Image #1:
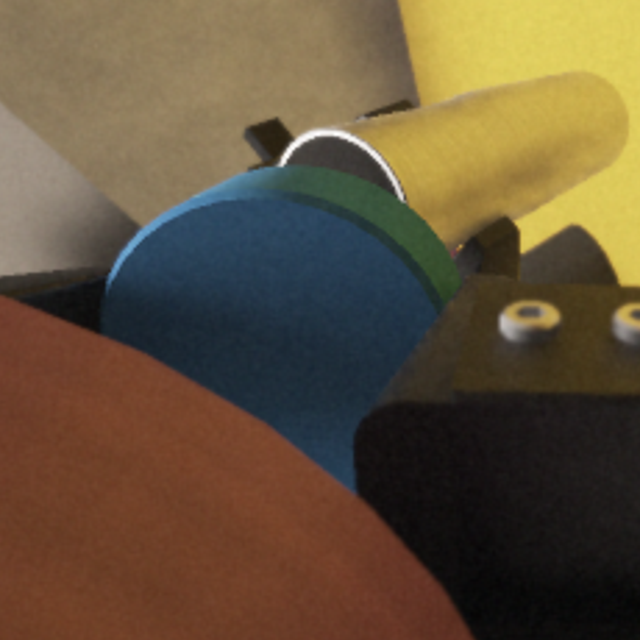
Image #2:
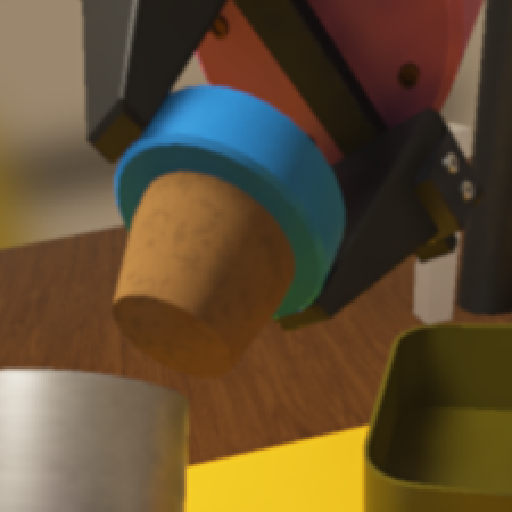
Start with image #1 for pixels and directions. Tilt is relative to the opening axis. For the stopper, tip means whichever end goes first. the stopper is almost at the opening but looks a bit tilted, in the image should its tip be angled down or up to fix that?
its tip should be angled down.
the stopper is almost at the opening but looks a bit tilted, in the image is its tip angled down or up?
its tip is angled up.
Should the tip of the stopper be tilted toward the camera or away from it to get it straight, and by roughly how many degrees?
Toward the camera, 22°
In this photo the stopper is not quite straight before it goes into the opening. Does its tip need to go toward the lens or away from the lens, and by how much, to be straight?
Toward the lens, 22°
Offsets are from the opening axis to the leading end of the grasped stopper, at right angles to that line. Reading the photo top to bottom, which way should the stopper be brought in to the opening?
Toward the top
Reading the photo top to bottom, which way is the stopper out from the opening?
Toward the bottom
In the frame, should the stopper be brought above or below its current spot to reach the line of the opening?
Above
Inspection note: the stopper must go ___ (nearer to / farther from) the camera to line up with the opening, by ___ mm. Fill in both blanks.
Farther from, 13.6 mm
